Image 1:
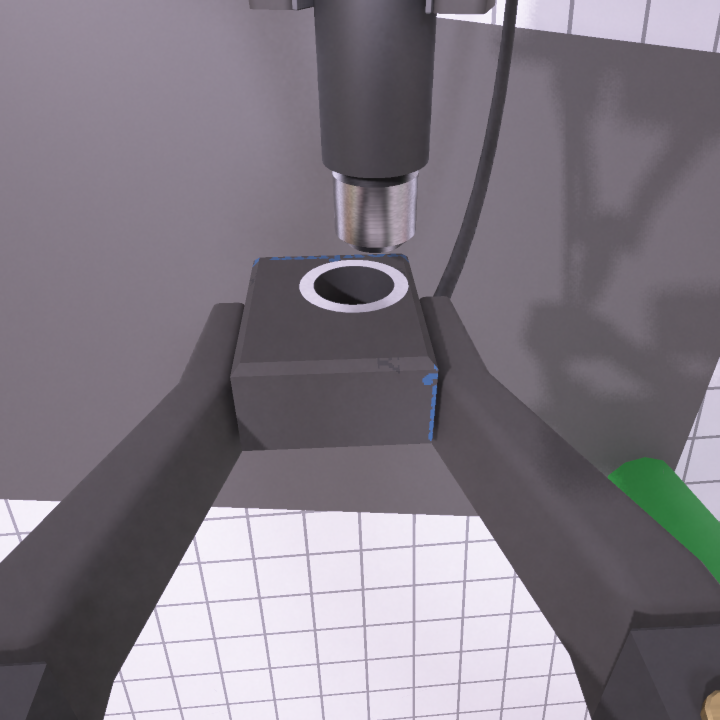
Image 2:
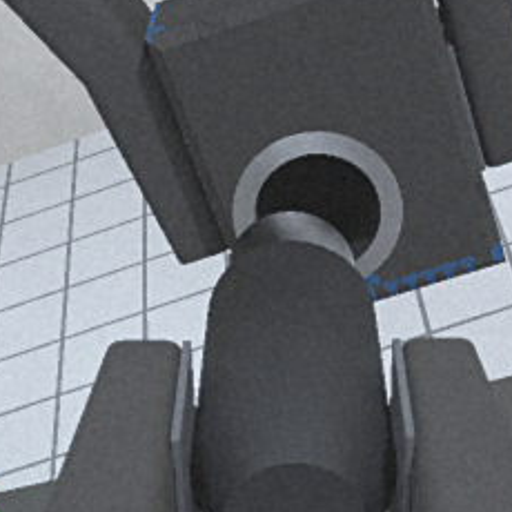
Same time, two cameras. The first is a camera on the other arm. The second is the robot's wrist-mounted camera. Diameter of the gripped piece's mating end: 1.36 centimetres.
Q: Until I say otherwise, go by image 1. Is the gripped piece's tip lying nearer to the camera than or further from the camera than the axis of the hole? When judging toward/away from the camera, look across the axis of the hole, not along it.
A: further
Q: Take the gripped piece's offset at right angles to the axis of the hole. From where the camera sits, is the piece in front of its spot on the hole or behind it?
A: behind
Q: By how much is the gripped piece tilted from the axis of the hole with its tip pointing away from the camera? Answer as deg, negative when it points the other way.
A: +2
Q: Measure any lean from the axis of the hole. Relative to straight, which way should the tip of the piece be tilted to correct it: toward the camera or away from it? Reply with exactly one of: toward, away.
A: toward
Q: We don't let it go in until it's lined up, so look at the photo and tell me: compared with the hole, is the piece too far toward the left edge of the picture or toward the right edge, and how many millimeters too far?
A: Toward the right edge, 3.7 mm
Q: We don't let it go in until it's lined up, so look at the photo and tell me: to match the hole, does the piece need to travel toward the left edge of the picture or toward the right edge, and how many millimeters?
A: Toward the left edge, 3.7 mm
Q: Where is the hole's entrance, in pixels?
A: [353, 284]
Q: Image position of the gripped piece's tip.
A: [375, 239]
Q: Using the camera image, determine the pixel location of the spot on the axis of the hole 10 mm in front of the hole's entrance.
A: [353, 231]
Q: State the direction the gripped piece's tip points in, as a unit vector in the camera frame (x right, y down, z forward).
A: [0.02, 0.80, 0.60]
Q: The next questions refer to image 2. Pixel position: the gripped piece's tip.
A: [291, 265]
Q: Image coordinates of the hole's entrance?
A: [318, 214]
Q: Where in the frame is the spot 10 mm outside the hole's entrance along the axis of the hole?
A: [320, 251]
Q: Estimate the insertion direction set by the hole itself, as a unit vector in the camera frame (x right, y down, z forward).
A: [-0.06, -0.54, 0.84]
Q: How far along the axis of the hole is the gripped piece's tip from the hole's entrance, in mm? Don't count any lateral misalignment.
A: 7.6 mm
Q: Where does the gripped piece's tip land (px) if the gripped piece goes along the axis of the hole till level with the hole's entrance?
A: [290, 236]
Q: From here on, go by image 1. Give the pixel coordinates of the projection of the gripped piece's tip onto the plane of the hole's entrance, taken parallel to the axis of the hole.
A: [374, 279]
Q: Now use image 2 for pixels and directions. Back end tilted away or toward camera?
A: toward
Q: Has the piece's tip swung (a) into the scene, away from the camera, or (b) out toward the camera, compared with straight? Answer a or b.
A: a
